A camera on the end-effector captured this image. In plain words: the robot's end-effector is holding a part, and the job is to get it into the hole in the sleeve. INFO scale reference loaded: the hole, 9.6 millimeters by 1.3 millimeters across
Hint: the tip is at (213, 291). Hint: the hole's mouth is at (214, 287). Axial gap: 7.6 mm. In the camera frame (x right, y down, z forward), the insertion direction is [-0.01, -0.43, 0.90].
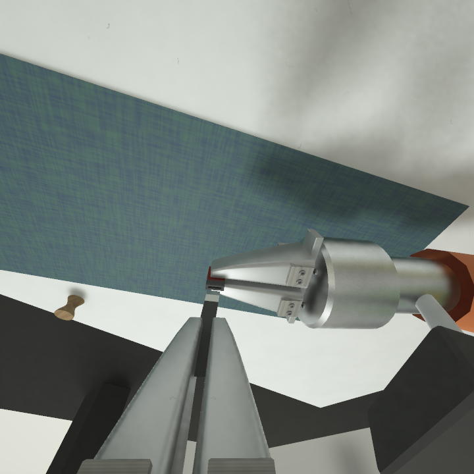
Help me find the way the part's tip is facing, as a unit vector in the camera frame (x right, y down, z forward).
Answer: [0.03, -0.42, 0.91]
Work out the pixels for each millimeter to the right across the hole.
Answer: 1.4
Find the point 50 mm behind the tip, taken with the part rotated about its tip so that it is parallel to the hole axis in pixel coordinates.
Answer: (203, 365)
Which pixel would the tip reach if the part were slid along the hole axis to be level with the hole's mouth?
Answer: (214, 283)
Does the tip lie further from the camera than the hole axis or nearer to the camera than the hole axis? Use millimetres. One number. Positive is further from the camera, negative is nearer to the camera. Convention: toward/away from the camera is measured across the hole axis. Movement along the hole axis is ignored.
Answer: -3
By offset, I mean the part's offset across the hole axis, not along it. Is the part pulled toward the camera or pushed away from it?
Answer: pulled
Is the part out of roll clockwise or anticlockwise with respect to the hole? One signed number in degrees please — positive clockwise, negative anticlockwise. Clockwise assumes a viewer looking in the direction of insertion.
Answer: -1
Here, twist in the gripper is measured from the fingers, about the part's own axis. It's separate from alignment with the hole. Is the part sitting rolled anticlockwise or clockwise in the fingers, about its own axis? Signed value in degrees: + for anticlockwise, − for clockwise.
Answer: -4
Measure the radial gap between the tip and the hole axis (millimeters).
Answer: 4 mm
